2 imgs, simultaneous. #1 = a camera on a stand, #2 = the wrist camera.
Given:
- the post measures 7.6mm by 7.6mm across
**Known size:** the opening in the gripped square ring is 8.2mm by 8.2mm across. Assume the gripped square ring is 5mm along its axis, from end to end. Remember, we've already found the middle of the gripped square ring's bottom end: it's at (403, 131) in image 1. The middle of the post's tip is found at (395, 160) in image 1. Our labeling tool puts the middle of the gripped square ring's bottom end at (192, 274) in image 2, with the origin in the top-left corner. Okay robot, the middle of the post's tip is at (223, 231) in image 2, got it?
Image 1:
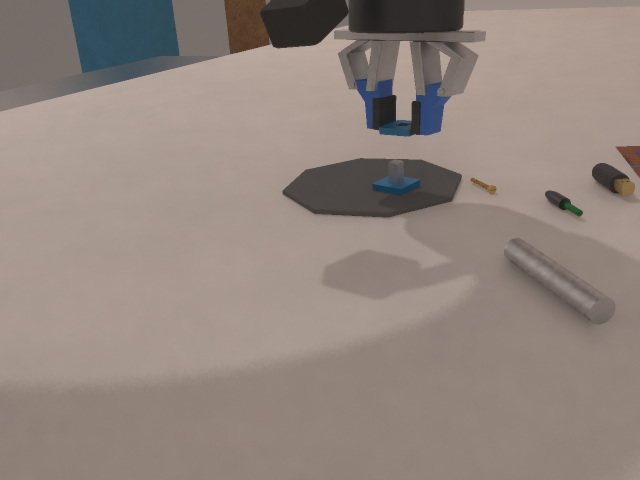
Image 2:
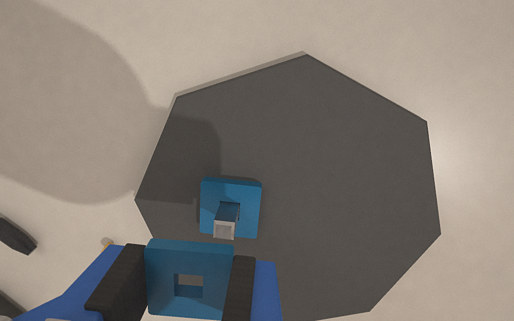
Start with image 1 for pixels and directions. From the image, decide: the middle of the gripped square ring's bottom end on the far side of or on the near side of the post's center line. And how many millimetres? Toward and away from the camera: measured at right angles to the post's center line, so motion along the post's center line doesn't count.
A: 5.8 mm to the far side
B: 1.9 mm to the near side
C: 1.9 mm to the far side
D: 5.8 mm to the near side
B
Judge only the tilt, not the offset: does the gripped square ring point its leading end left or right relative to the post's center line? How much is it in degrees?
1.8° right
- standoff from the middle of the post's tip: 20.7 mm
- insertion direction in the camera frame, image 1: [0.07, 0.92, 0.39]
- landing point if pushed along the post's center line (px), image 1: (404, 161)
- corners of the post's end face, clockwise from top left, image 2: (216, 224), (231, 226), (230, 239), (215, 237)
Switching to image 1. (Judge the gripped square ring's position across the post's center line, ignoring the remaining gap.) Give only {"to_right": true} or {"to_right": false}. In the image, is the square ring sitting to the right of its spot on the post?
{"to_right": true}
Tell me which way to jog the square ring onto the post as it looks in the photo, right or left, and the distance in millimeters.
Left, 5.8 millimeters
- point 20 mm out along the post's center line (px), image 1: (395, 132)
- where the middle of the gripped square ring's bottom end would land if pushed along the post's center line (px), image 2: (207, 234)
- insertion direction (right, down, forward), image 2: [0.07, -0.35, 0.93]
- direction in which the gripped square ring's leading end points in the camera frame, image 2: [0.04, -0.35, 0.93]
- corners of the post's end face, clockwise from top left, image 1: (390, 161), (394, 159), (401, 160), (396, 162)
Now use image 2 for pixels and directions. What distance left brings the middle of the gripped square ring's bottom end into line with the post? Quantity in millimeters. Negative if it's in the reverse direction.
-5.3
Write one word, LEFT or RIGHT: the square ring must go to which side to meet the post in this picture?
RIGHT
